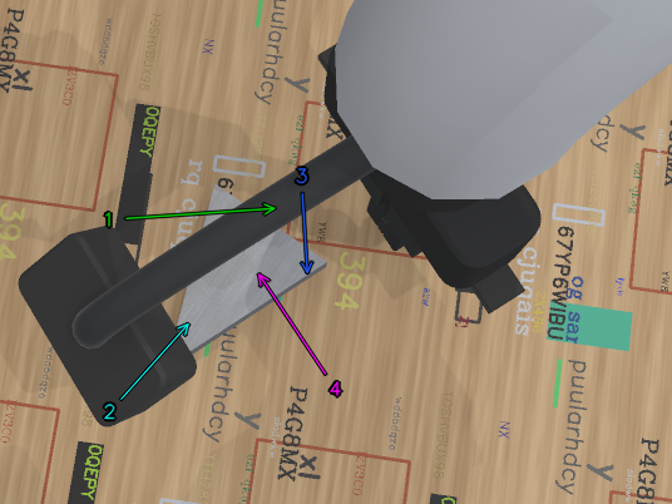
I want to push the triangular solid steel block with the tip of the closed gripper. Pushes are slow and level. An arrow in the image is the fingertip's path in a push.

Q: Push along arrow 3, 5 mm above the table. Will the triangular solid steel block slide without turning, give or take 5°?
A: No.
